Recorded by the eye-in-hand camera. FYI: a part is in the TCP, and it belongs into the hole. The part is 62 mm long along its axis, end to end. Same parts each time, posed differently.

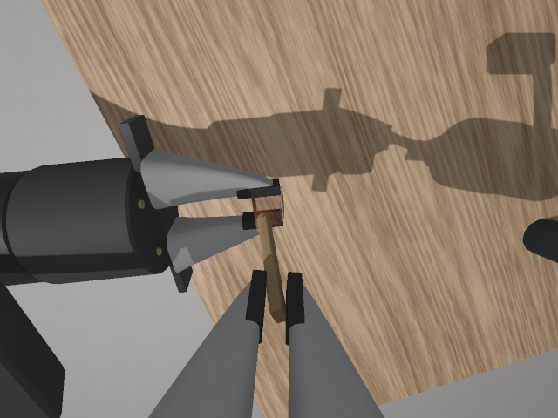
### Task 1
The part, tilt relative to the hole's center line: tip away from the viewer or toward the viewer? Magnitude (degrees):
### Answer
toward, 8.8°
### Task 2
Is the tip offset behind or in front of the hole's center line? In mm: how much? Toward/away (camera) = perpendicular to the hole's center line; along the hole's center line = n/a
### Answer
in front, 2.4 mm
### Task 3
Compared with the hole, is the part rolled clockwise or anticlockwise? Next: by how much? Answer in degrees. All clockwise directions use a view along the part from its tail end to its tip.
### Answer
anticlockwise, 12.7°
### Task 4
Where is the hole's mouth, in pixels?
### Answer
(267, 215)

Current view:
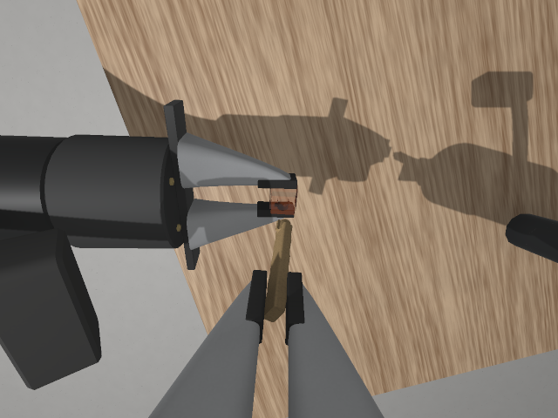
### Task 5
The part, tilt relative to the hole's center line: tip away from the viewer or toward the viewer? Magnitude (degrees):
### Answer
toward, 4.2°
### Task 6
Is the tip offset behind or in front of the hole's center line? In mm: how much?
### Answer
in front, 0.7 mm
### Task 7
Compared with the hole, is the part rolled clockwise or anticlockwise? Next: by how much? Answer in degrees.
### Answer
clockwise, 27.6°
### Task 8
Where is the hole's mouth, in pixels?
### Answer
(283, 205)

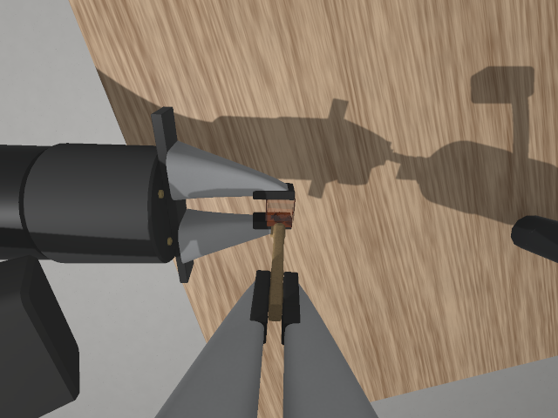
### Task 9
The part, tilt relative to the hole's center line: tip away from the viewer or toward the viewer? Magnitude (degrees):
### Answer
0.0°
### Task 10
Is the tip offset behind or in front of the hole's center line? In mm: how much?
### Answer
0.0 mm
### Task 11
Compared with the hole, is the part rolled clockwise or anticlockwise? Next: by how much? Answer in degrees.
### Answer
0.0°
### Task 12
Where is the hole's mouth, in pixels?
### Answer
(279, 217)

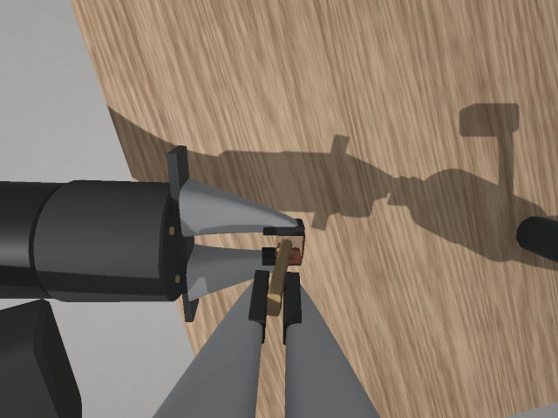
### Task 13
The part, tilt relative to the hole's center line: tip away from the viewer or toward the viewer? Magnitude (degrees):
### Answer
away, 8.3°
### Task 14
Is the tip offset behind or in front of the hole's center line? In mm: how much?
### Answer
in front, 7.7 mm
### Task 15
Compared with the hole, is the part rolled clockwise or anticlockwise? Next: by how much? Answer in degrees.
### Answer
0.0°
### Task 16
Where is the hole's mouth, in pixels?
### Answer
(290, 254)

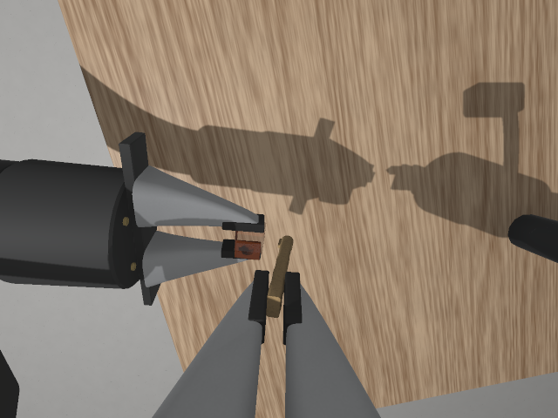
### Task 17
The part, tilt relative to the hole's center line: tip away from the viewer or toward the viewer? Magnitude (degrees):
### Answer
away, 10.5°
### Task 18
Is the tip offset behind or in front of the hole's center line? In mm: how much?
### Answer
in front, 11.4 mm
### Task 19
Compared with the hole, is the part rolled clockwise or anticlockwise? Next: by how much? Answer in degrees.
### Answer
anticlockwise, 4.9°
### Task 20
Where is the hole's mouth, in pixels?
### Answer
(247, 250)

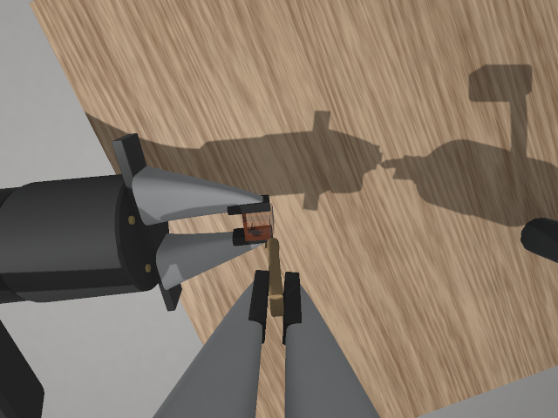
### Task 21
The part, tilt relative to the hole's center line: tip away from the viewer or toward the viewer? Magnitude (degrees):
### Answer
away, 9.3°
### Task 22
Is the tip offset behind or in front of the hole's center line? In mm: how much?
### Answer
behind, 5.7 mm
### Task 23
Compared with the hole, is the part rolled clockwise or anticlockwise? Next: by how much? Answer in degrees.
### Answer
anticlockwise, 0.1°
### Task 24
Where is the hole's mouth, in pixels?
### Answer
(257, 230)
